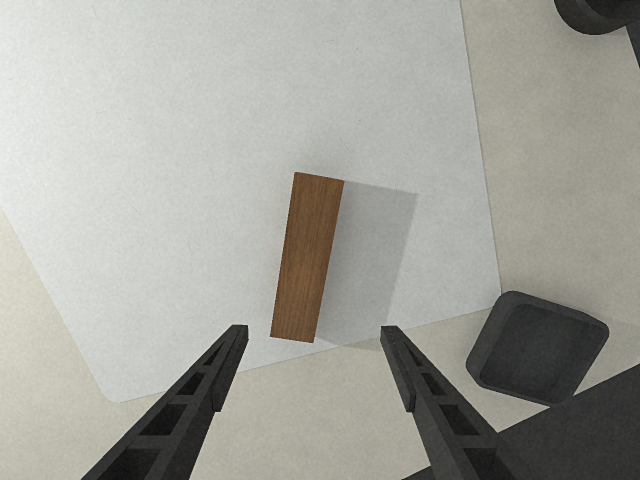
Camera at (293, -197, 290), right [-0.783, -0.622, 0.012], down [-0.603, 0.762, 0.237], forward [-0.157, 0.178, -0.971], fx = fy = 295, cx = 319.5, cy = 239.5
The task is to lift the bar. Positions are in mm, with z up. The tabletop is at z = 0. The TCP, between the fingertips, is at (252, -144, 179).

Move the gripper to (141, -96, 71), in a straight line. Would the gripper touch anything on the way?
No.
